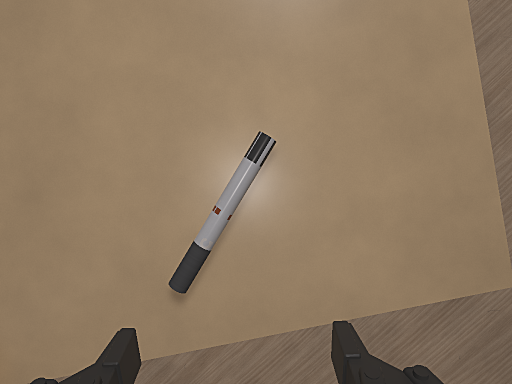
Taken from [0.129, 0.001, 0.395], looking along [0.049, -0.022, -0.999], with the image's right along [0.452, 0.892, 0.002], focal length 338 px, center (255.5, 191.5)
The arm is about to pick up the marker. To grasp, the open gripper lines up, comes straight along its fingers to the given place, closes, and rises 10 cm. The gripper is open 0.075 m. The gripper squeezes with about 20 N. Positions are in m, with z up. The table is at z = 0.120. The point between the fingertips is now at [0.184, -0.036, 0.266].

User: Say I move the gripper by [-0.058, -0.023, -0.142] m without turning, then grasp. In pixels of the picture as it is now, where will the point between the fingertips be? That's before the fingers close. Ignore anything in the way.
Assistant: [187, 204]

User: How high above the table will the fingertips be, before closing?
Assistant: 0.004 m

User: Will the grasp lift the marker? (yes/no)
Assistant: no
